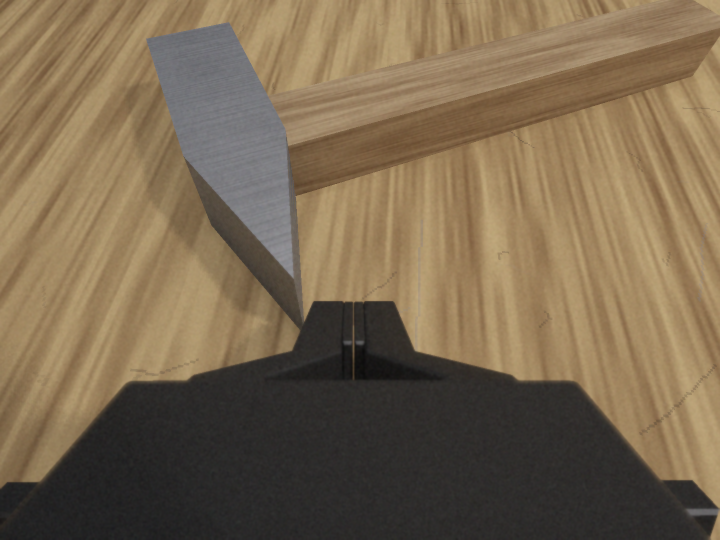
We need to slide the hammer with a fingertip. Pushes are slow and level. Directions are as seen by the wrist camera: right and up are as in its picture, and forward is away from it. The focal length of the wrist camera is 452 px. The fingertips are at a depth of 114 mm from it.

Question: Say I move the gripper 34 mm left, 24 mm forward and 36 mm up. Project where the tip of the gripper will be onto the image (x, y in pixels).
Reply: [242, 208]

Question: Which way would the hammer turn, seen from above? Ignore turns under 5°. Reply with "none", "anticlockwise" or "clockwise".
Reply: clockwise

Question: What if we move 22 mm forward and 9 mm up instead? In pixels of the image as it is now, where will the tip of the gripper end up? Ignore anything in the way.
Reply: [354, 297]
